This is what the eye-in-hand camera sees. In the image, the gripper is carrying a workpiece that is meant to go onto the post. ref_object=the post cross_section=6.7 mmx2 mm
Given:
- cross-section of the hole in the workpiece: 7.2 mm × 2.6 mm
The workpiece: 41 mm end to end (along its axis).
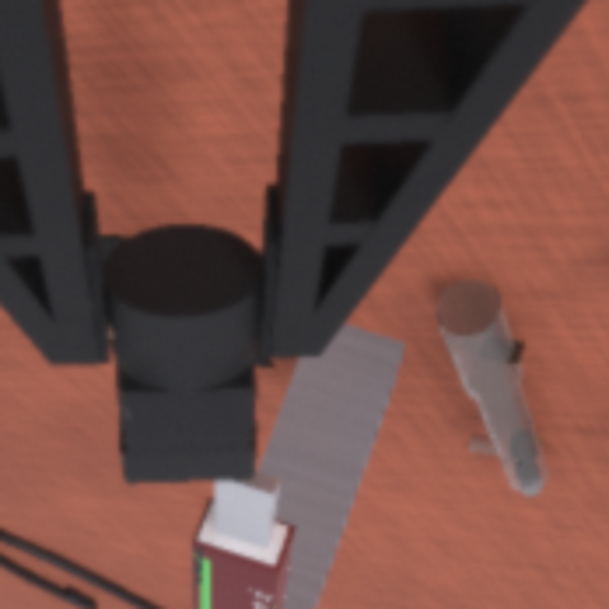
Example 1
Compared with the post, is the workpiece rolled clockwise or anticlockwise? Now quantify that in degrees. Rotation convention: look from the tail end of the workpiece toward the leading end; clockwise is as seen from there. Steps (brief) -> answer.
Across its leading end, its midline runs from [122, 443] to [253, 439]
Matched to the post, that would run from [126, 421] to [250, 462]
So it's rolled about 21° anticlockwise
So: 21° anticlockwise

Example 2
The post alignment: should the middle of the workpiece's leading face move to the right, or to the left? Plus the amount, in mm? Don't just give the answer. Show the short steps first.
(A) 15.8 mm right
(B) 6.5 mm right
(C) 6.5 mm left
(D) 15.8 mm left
Leading end at [188, 441], post at [247, 476]
Gap along the axis ≈ 2.3 mm
Pushed straight on, it lands at [188, 448]
Its miss has a component of 59.6 px to the left
Scale that way ≈ 9.23 px/mm
Offset = 59.6 / 9.23 = 6.5 mm
So: B

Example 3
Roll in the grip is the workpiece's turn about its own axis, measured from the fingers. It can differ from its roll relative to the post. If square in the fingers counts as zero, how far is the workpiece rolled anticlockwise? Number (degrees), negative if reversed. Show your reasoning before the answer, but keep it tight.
Across its leading end, its midline runs from [122, 443] to [253, 439]
Square in the fingers, that would run from [122, 443] to [253, 439]
So it's rolled about 0°
So: 0

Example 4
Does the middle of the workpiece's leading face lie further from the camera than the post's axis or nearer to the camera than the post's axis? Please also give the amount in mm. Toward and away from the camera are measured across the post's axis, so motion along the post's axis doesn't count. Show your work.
Leading end at [188, 441], post at [247, 476]
Gap along the axis ≈ 2.3 mm
Pushed straight on, it lands at [188, 448]
Its miss has a component of 27.1 px further from the camera
Scale that way ≈ 8.7 px/mm
Offset = 27.1 / 8.7 = 3.1 mm
So: 3.1 mm further

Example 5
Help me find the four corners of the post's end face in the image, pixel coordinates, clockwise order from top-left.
[221, 458], [279, 478], [273, 494], [215, 475]

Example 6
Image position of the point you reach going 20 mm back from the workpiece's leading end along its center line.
[185, 368]

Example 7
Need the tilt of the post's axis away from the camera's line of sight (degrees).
20

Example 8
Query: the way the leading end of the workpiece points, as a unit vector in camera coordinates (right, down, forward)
[0.04, 0.26, 0.96]

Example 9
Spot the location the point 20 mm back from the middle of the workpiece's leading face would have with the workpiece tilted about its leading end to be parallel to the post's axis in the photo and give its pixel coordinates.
[185, 368]

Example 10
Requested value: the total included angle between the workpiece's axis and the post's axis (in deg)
0
